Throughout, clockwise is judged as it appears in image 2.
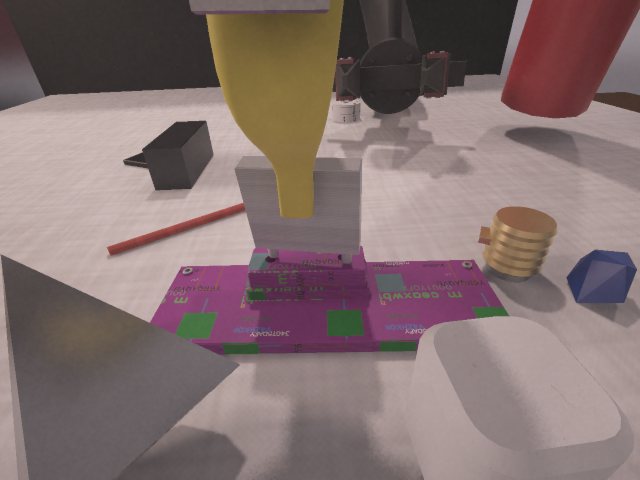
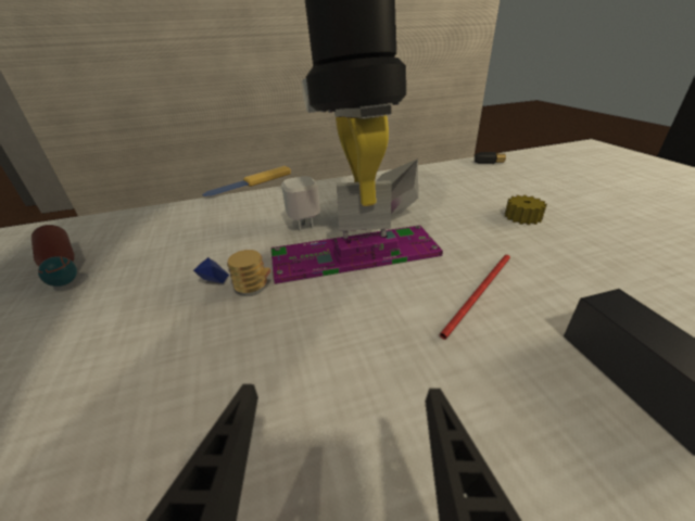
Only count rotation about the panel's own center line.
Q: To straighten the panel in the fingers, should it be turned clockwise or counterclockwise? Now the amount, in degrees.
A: 10 degrees counterclockwise
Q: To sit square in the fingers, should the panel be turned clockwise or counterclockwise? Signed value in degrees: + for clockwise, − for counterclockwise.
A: -10
